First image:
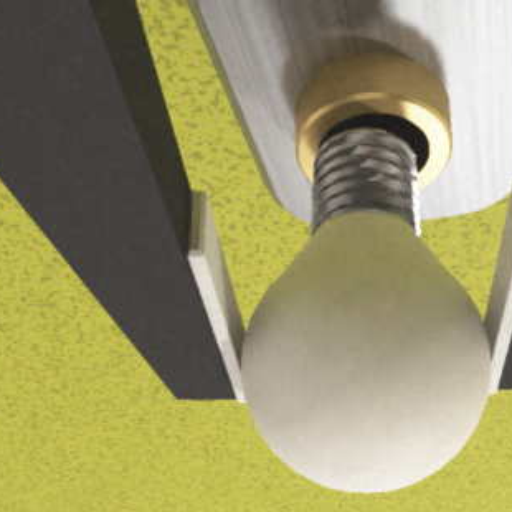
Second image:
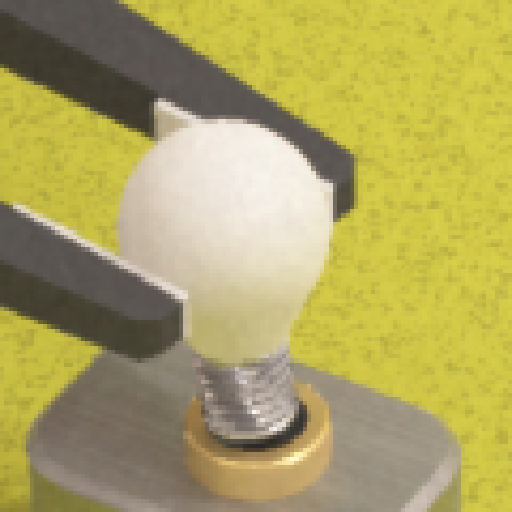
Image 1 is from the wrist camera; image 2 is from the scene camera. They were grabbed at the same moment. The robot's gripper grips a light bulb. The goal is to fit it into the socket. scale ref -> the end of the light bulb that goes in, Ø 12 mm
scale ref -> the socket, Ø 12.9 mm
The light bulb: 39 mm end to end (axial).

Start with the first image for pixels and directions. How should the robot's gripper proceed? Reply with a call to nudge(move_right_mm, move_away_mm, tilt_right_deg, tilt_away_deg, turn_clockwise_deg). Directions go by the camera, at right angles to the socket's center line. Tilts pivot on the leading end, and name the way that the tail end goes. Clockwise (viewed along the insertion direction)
nudge(1.1, 0.0, 1, 5, 0)
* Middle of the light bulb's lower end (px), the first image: (364, 165)
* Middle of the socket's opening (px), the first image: (373, 153)
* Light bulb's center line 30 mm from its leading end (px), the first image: (365, 396)
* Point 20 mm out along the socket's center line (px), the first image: (380, 308)
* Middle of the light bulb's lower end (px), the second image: (250, 412)
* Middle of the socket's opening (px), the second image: (256, 418)
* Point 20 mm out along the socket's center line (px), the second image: (251, 286)
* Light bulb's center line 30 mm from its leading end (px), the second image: (220, 206)
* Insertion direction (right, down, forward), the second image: [0.02, 0.65, 0.76]
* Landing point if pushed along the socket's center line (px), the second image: (250, 422)
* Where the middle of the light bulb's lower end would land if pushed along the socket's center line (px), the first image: (364, 154)

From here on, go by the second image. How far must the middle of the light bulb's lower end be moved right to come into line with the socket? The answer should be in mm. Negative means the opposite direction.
+1

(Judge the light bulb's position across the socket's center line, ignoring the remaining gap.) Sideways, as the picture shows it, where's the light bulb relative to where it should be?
Too far left
